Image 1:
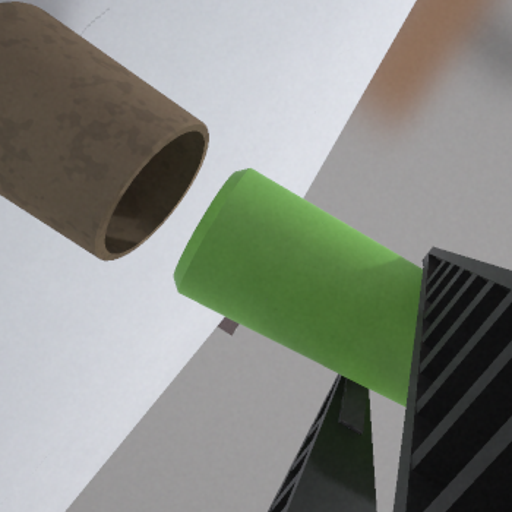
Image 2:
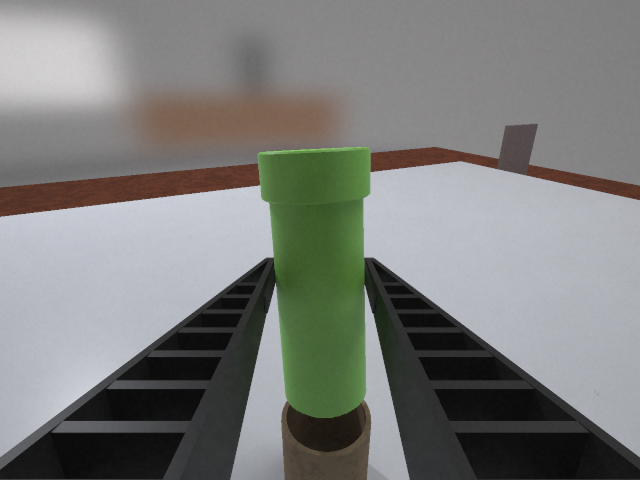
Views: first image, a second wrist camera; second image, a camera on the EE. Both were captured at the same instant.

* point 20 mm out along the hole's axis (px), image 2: (326, 369)
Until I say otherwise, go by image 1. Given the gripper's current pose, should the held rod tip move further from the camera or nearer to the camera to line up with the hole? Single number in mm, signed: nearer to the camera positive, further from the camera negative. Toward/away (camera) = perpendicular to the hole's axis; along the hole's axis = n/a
-0.1
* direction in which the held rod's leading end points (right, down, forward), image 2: [0.05, 0.97, 0.26]
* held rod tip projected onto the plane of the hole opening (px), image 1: (158, 192)
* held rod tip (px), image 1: (205, 224)
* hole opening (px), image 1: (158, 193)
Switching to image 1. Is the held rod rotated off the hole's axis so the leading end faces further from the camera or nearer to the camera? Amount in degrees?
nearer, 6.6°
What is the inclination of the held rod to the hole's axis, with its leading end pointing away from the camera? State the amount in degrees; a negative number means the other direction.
-6.6
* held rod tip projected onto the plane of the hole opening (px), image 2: (325, 414)
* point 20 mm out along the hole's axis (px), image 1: (251, 256)
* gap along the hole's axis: 9.9 mm
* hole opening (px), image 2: (326, 414)
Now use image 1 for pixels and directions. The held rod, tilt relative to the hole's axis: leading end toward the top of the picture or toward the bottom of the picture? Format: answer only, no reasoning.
down
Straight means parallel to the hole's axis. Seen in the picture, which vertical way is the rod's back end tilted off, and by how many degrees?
Up, 5.7°
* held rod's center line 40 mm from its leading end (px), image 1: (388, 324)
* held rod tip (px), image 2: (325, 392)
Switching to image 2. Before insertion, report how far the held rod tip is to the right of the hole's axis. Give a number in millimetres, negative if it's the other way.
-0.2
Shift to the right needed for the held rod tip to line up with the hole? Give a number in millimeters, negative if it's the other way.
0.2
